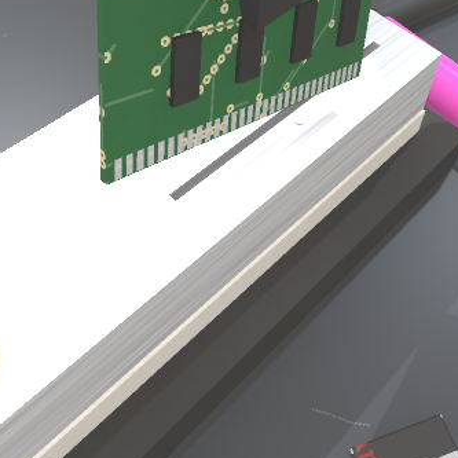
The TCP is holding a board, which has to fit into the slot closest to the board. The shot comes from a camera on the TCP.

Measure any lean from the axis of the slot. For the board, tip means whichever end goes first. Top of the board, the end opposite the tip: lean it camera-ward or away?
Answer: Camera-ward
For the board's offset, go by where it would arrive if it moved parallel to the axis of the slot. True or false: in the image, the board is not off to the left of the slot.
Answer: False
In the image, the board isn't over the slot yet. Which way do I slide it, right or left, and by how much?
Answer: Right, 6.6 mm
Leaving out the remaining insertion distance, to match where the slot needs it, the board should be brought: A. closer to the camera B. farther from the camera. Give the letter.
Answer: B
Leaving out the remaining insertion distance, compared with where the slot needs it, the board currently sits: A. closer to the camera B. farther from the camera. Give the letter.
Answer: A
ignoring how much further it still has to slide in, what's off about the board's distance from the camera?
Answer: it's too close
